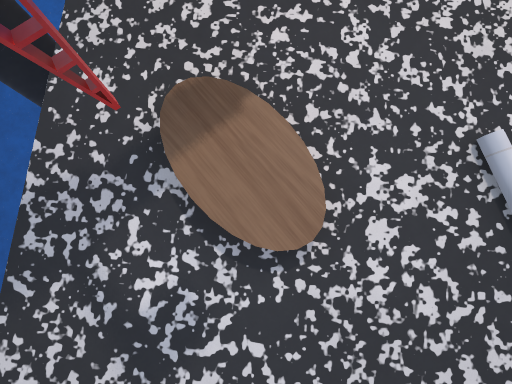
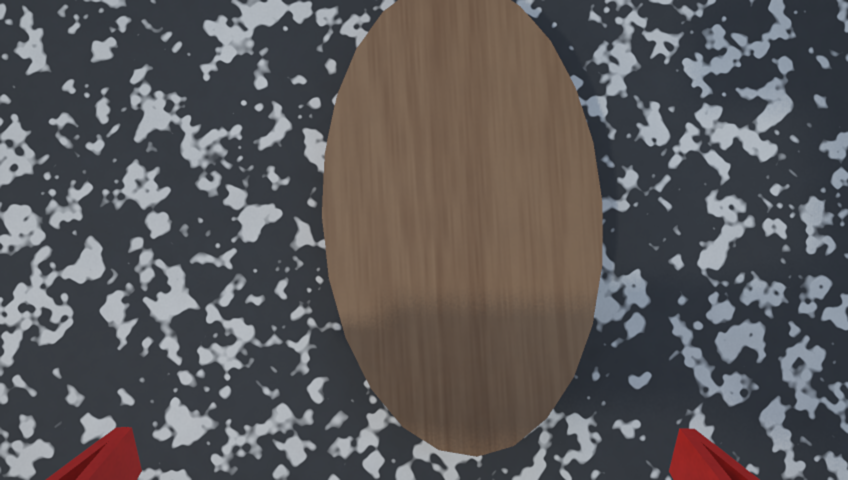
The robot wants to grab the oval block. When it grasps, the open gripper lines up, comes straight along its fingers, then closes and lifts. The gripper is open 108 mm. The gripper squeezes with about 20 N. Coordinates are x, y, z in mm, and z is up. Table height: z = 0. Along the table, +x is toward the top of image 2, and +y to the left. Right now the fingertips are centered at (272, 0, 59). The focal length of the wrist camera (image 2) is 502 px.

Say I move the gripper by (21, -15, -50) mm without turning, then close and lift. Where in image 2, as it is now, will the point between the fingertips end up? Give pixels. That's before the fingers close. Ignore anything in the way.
(458, 322)

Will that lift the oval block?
Yes.
